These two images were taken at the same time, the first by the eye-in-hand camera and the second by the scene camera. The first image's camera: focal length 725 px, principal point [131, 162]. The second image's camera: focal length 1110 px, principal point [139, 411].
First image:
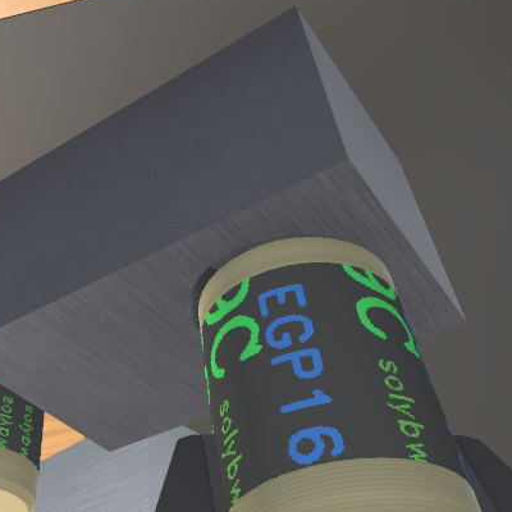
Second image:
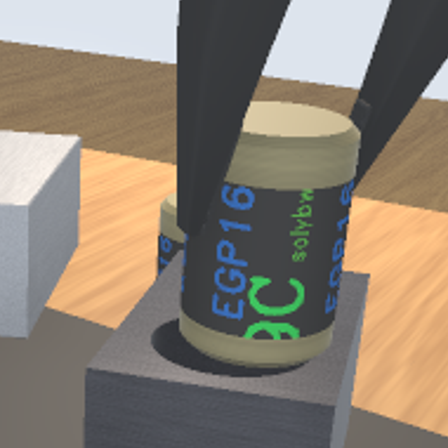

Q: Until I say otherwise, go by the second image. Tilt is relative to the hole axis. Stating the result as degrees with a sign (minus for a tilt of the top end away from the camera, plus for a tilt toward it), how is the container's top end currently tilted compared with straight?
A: +1.9°

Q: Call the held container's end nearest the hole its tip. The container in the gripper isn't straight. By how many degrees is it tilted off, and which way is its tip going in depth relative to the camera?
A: 1.9°, tip away from the camera

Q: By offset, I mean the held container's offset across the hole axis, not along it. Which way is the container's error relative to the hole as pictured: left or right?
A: Right

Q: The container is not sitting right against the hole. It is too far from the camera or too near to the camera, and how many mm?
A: Too near to the camera, by 4 mm.

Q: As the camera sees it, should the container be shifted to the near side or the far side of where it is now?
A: the far side
